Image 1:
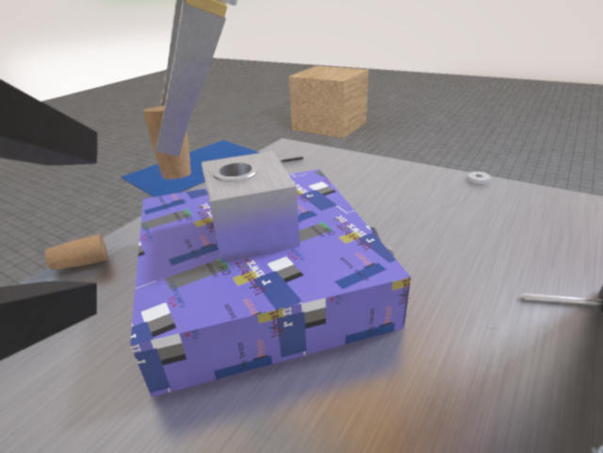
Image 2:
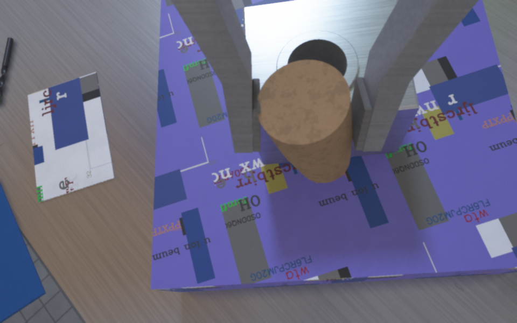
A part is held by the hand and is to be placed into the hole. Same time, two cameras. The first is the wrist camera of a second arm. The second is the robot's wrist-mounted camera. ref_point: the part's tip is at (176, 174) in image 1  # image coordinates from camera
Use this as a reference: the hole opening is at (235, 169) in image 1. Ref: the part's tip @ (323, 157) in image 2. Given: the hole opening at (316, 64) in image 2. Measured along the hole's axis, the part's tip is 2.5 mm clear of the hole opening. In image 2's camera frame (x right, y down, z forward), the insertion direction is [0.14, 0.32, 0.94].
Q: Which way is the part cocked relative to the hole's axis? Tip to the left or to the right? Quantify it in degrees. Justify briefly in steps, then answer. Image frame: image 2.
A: Tip at (323, 157)
30 mm back along its center line: (310, 124)
If it were straight, that would be at (324, 124)
The difference has a component of 13.2 px to the left
At about 3.34 px/mm, that's 13.2 / 3.34 = 4.0 mm
Its back end leans asin(4.0 / 30) = 8° that way, so its tip points to the right
Final answer: 8° right
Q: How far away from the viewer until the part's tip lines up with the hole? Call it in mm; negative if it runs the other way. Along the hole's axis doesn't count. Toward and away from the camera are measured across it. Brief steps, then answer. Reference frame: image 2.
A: Image 2: tip at (323, 157), hole at (316, 64)
Image 1: tip at (176, 174), hole at (235, 169)
Let g be the gap along the axis, d the offset away from image 2's camera, and s the offset to the right in image 2
s ≈ 2.5 mm
In image 2 it looks -33.6 mm out along the axis: 0.53 g + 0.85 d - 0.01 s = -33.6
In image 1 it looks 1.4 mm out along the axis: 0.92 g - 0.4 s = 1.4
Solving: g = 2.6 mm, d = -41.1 mm
Final answer: 41.1
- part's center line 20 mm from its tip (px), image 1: (171, 146)
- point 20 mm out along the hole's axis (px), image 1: (231, 143)
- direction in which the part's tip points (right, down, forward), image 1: [0.07, 0.90, 0.42]
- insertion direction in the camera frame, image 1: [0.05, 0.84, 0.54]
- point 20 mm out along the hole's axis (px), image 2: (316, 34)
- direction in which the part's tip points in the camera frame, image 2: [0.27, 0.33, 0.91]
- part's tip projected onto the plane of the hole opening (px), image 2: (323, 160)
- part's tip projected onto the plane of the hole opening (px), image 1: (177, 178)
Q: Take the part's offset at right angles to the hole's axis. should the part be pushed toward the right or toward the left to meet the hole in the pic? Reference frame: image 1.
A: toward the right
